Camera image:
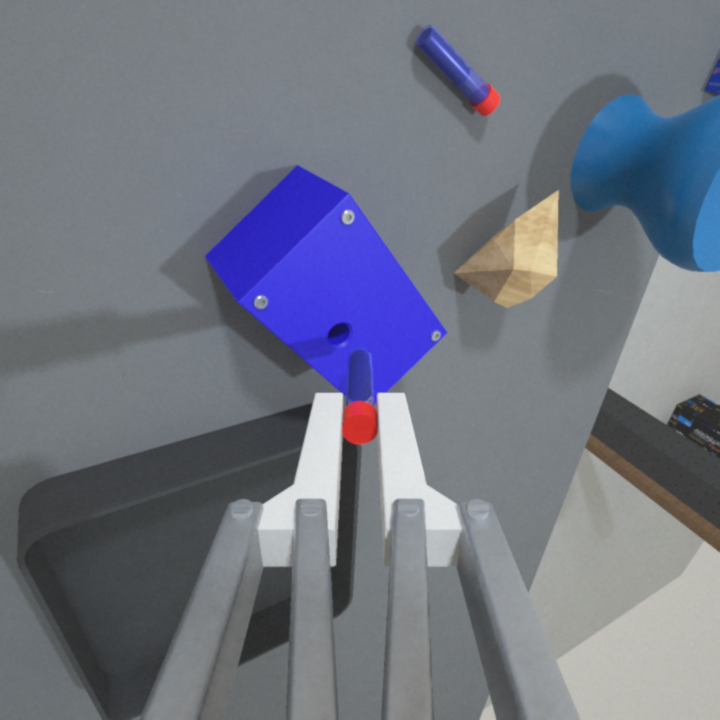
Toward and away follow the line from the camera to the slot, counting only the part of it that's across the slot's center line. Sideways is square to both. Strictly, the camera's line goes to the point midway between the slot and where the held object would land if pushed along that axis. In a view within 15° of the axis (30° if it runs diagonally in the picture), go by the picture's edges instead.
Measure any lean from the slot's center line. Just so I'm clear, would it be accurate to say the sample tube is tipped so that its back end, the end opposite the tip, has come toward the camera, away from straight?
Yes

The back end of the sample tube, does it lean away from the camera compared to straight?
No

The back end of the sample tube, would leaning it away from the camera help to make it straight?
Yes

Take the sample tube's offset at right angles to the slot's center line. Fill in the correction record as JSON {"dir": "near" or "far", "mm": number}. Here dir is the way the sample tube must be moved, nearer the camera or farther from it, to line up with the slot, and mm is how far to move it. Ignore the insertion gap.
{"dir": "near", "mm": 2.9}

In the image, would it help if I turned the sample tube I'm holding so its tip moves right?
No
